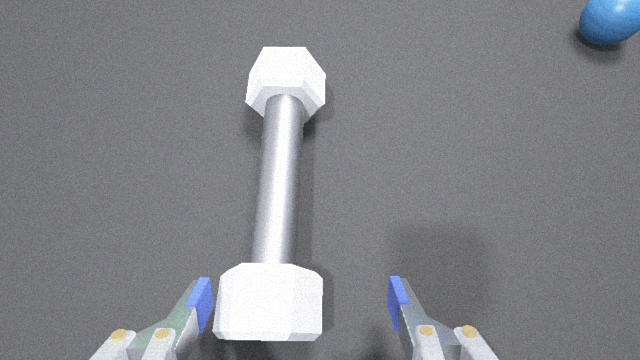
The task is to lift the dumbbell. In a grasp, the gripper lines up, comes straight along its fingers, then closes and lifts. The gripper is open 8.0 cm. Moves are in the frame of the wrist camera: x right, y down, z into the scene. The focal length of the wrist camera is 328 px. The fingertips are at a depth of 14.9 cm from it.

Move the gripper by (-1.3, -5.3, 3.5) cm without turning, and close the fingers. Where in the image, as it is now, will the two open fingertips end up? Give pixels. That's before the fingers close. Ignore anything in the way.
(209, 176) and (352, 175)

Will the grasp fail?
No
